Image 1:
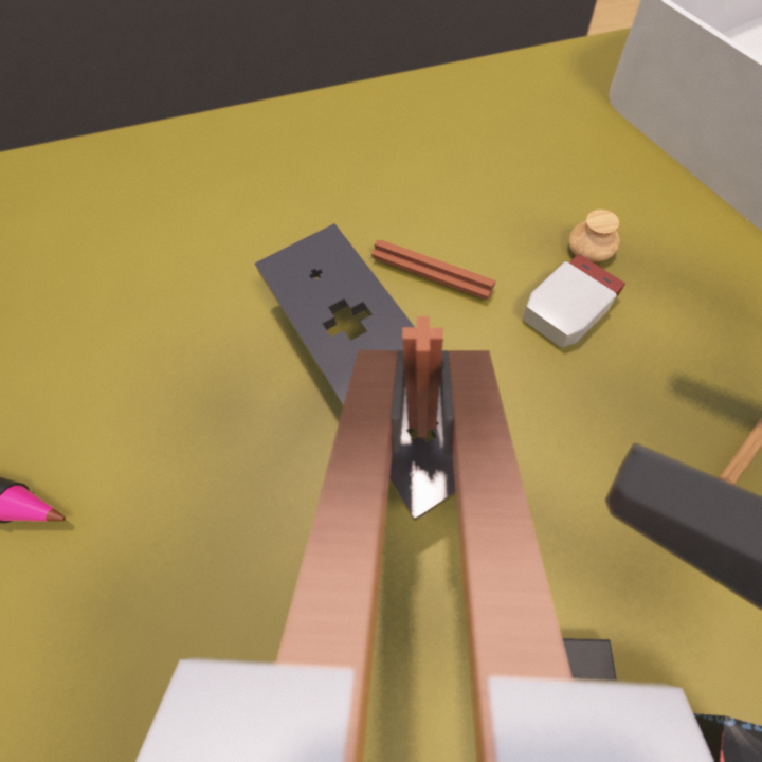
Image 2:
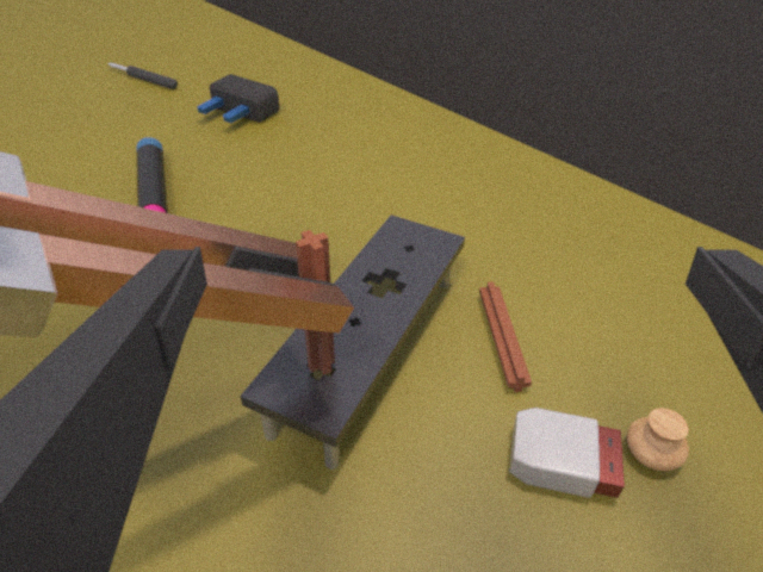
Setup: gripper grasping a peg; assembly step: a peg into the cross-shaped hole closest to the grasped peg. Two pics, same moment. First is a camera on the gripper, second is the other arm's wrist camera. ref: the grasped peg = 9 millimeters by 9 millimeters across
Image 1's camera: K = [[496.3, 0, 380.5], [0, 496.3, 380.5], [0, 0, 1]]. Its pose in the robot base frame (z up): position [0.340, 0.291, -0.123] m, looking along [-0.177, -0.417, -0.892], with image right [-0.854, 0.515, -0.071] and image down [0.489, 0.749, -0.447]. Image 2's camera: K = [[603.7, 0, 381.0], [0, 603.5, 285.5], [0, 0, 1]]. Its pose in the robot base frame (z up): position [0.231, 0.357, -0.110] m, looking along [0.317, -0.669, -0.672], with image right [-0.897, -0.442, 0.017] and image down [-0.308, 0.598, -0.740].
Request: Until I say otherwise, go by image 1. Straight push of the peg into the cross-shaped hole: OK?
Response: No. Turn the peg 34° counterclockwise, as seen from its rear end. Then push it straight in.
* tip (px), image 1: [422, 424]
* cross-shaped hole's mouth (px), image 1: [422, 426]
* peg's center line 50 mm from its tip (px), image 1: [422, 344]
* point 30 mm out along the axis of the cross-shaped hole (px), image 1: [423, 386]
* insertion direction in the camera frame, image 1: [0.07, 0.45, 0.89]
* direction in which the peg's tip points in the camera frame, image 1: [0.07, 0.45, 0.89]
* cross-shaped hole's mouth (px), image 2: [321, 367]
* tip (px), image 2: [321, 364]
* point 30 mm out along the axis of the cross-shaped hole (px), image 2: [316, 305]
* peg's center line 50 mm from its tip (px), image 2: [313, 252]
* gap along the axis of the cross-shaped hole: 1.4 mm
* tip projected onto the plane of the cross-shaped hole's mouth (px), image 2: [321, 367]
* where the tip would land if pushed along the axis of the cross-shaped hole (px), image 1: [422, 426]
